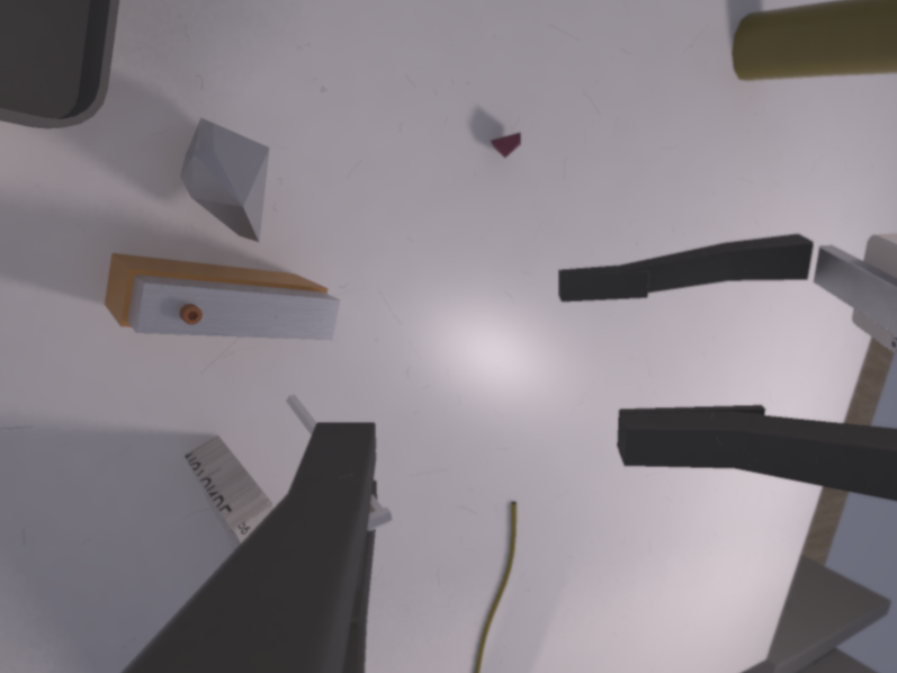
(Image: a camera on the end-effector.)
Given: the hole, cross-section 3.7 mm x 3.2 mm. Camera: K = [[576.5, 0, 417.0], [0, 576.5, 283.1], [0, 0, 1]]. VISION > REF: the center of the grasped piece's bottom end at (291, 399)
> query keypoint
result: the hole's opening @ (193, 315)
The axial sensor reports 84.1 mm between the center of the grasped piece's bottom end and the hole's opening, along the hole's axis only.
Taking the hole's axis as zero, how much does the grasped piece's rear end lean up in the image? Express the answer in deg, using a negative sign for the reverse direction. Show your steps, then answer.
Leading end at (291, 399)
30 mm back along its center line: (346, 471)
If it were straight, that would be at (352, 451)
The difference has a component of 18.6 px down in the image
At about 4.27 px/mm, that's 18.6 / 4.27 = 4.4 mm
Its rear end leans asin(4.4 / 30) = 8° that way, so its leading end points up in the image
Answer: -8

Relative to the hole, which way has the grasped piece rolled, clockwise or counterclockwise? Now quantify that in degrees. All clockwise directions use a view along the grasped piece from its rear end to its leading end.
Unclear from this view: somewhere between 3 degrees counterclockwise and 36 degrees counterclockwise. I'd look again from closer, or from another side.

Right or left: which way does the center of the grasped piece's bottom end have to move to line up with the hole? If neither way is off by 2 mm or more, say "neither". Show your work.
Leading end at (291, 399), hole at (193, 315)
Gap along the axis ≈ 84.1 mm
Pushed straight in, it lands at (193, 315)
Its miss has a component of 0.1 px right
Scale that way ≈ 2.89 px/mm
Offset = 0.1 / 2.89 = 0.0 mm
Answer: neither

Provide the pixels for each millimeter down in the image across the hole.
2.6

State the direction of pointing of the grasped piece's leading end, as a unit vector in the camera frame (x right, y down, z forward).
[-0.55, -0.35, 0.76]

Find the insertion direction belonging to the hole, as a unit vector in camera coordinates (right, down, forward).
[-0.59, -0.20, 0.78]
